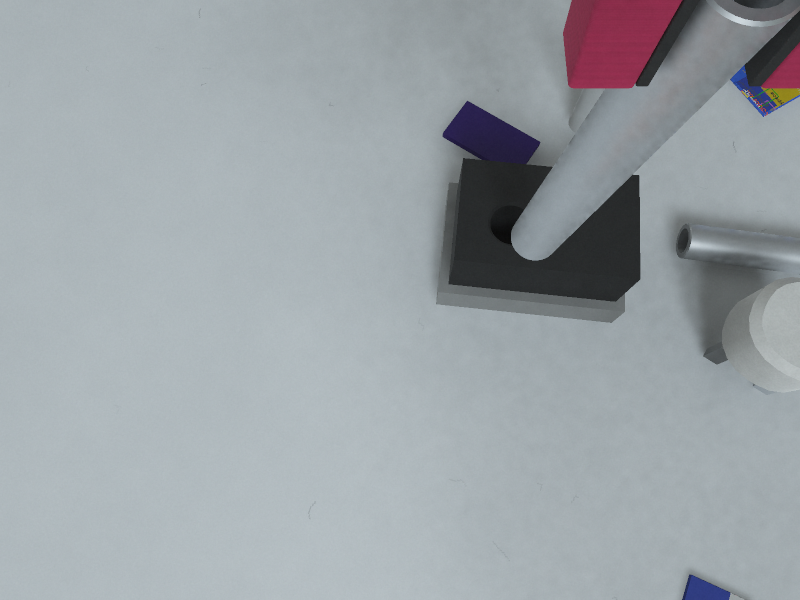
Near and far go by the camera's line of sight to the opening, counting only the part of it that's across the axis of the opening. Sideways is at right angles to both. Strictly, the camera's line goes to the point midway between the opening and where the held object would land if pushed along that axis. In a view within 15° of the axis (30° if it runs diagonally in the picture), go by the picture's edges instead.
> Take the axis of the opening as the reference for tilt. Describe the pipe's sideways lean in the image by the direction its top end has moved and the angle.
Right, 4°
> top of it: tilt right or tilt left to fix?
left
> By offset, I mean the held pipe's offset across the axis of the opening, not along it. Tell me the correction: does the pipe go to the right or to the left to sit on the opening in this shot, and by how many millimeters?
To the left, 8.8 millimeters
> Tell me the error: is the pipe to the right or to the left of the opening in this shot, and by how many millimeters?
To the right, 8.8 millimeters
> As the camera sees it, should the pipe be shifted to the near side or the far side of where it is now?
the far side
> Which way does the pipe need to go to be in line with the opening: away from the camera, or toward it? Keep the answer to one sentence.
It needs to go away from the camera.
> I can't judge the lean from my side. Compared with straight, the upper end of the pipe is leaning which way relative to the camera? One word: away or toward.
toward
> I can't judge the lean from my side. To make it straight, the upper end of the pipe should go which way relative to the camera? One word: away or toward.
away
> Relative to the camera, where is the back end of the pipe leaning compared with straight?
Toward the camera
